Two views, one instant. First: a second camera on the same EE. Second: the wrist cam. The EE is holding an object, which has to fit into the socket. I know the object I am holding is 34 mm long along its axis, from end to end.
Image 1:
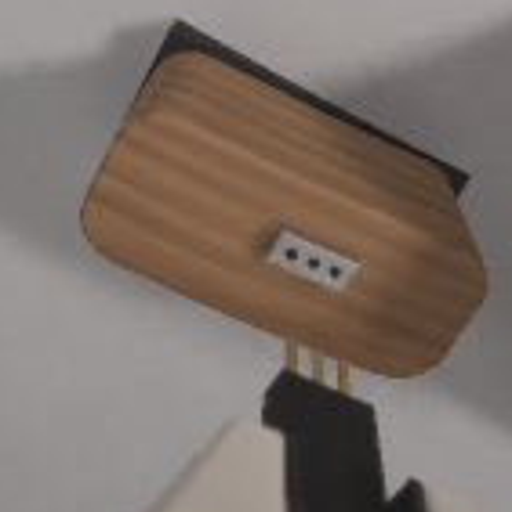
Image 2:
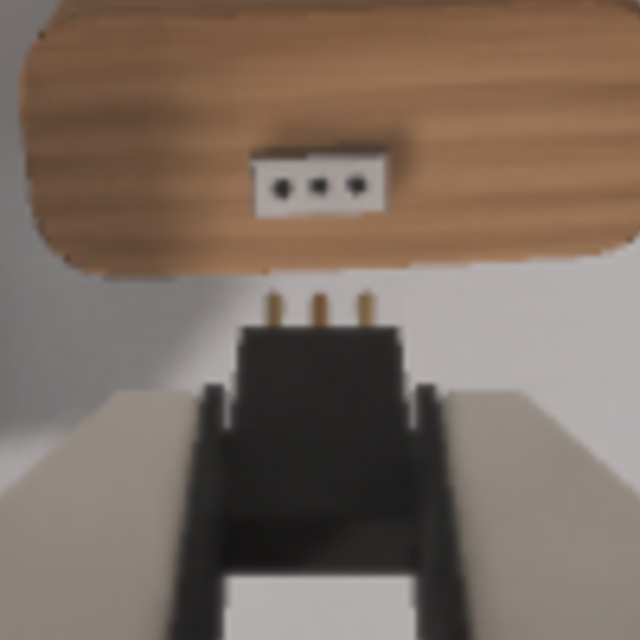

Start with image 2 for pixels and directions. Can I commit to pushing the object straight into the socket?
No. Turn the object 3° anticlockwise, as seen from its back end. Then push it straight in.
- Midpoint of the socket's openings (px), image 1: (313, 264)
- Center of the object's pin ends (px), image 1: (317, 354)
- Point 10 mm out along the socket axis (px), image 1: (314, 299)
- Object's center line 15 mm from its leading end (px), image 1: (320, 431)
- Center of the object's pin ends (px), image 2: (319, 299)
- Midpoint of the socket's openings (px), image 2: (319, 188)
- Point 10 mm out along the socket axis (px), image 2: (319, 230)
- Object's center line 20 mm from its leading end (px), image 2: (319, 430)
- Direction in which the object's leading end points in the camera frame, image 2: [0.00, -0.25, 0.97]
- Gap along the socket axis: 23.5 mm
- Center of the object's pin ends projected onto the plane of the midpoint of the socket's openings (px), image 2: (319, 188)
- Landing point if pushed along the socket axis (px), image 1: (313, 263)
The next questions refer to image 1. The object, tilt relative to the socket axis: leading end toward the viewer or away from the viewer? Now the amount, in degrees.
0°
